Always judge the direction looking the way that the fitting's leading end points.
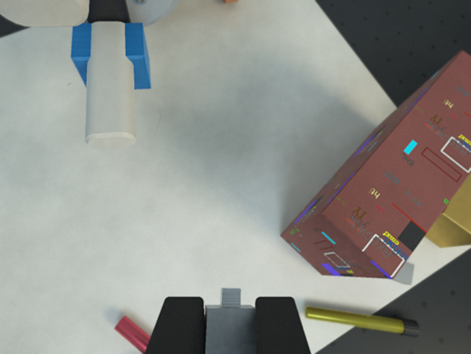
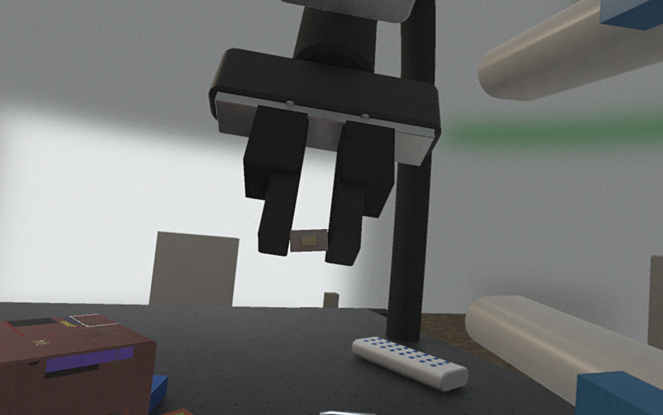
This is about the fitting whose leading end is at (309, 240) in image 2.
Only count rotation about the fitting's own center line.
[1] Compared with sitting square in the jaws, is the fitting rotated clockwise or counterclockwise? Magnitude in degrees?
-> clockwise, 10 degrees
